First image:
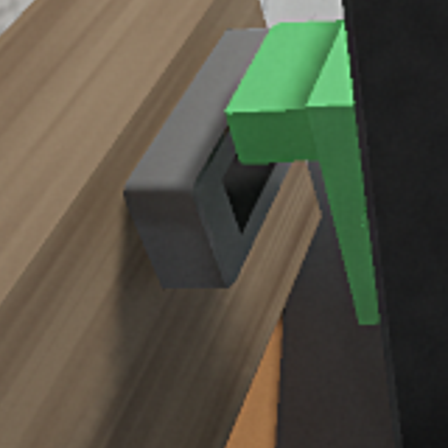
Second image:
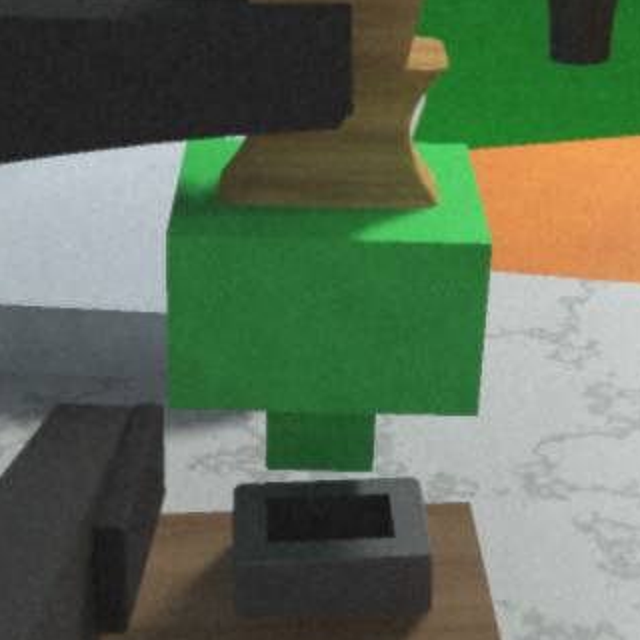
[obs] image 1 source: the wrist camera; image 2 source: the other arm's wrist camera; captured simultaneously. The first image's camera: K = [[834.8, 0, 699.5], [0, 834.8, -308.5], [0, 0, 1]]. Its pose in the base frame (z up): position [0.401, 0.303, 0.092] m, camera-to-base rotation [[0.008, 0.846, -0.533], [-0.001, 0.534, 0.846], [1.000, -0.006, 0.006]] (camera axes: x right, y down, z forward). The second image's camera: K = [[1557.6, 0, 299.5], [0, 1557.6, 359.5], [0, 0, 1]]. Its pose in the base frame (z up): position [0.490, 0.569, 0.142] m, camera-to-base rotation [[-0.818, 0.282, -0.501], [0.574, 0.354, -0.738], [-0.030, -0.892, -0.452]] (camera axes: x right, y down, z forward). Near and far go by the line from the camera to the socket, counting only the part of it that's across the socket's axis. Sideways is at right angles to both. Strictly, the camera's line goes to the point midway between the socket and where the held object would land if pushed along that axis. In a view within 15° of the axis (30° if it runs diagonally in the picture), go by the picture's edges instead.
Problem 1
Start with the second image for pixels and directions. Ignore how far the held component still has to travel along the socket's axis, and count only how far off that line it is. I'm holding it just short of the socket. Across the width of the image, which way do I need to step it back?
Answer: To the right.
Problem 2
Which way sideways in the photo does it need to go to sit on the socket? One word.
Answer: right
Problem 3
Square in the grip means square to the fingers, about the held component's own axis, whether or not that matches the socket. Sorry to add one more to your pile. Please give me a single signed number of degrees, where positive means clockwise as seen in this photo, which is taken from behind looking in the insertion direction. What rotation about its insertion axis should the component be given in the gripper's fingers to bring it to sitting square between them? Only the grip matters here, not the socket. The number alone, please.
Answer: 9
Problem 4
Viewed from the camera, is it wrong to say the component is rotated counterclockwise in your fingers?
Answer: No
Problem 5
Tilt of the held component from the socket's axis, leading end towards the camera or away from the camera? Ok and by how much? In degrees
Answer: 0°
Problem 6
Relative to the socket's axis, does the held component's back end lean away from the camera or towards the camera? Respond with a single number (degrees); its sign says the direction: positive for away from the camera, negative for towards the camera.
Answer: 0
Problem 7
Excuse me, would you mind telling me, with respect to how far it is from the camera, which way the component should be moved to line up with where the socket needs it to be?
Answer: Nearer the camera
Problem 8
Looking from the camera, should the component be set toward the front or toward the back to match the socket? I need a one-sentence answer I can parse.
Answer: It should be set toward the front.
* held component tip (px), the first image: [256, 90]
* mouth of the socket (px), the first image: [262, 149]
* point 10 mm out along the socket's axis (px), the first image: [336, 148]
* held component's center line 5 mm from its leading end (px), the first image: [296, 88]
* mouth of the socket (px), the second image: [329, 517]
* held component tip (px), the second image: [318, 455]
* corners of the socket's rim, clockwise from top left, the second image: [266, 498], [389, 493], [395, 537], [266, 542]
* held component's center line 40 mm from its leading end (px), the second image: [328, 174]
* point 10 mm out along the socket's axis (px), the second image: [327, 450]
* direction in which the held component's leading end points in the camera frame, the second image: [-0.02, 0.89, 0.45]
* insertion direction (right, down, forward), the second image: [0.03, 0.89, 0.45]
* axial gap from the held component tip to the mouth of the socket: 2 mm
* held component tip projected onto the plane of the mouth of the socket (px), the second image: [319, 470]
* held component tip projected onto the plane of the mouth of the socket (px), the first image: [238, 90]
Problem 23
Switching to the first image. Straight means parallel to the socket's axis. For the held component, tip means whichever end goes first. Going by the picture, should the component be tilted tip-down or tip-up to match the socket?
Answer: tip-up
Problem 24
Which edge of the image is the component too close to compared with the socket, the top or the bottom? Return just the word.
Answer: top
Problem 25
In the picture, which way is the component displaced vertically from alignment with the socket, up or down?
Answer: Up
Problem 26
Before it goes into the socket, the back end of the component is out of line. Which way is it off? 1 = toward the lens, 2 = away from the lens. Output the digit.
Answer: 2
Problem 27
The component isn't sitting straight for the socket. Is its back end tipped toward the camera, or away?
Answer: Away
